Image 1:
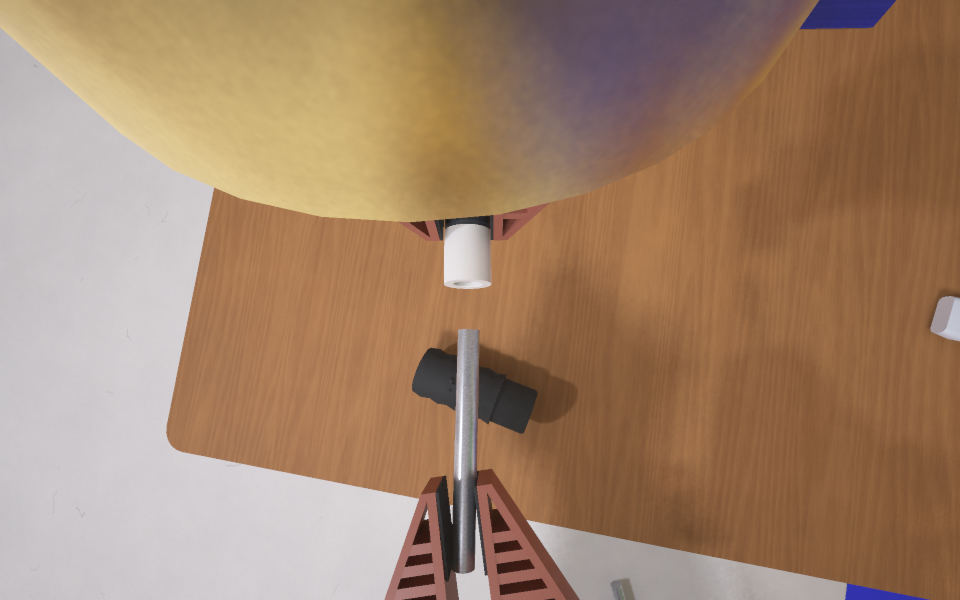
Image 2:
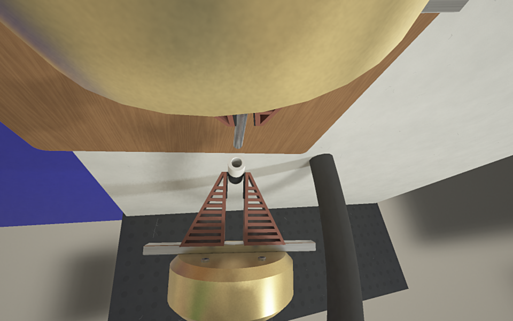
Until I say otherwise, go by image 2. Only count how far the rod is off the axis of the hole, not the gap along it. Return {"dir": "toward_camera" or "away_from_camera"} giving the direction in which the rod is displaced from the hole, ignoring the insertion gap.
{"dir": "away_from_camera"}

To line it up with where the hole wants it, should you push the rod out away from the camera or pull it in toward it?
Pull in

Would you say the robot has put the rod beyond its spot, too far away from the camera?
Yes
